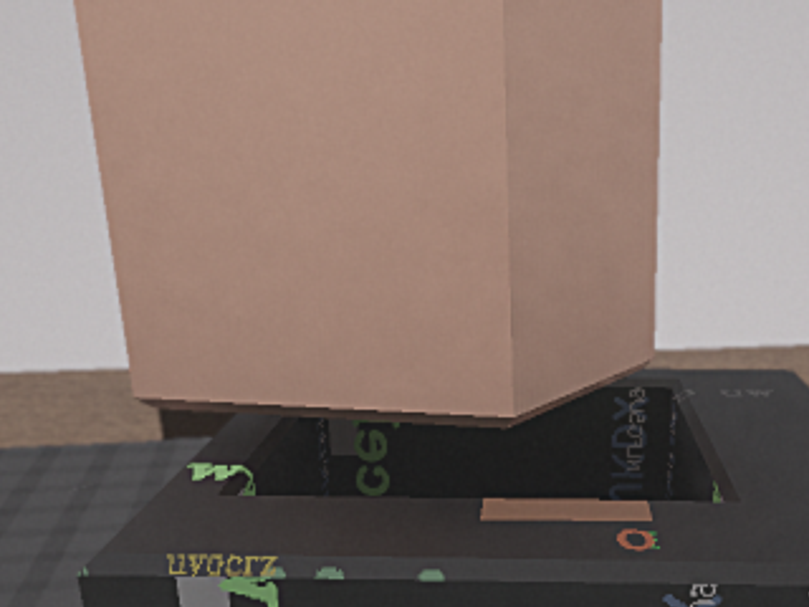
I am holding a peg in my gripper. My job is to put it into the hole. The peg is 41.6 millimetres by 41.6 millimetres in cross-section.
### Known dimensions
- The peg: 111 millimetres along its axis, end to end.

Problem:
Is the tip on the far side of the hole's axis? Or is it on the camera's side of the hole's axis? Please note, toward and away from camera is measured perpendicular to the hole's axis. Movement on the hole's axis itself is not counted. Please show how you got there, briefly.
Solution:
Tip at (417, 387), hole at (489, 425)
Gap along the axis ≈ 3.2 mm
Pushed straight in, it lands at (418, 416)
Its miss has a component of 10.6 px away from the camera
Scale that way ≈ 2.48 px/mm
Offset = 10.6 / 2.48 = 4.3 mm
=> Far side
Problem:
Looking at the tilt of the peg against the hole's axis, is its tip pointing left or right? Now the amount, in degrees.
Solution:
Right, 1 degree
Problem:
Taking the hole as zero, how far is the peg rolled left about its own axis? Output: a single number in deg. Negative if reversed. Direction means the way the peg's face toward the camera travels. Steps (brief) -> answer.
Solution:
Across its tip, its midline runs from (270, 381) to (584, 394)
Matched to the hole, that would run from (240, 390) to (595, 383)
So it's rolled about 22° left
=> 22
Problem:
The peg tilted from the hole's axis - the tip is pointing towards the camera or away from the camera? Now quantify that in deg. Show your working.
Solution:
If it were straight, the peg would be seen about 76° from end-on
It's seen about 82° from end-on
Its top leans 82 - 76 = 6° away from the camera, so its tip points towards the camera
=> Towards, 6 degrees
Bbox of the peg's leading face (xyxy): [153, 360, 641, 428]
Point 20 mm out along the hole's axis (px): (488, 229)
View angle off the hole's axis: 74 degrees
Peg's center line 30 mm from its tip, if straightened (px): (406, 80)
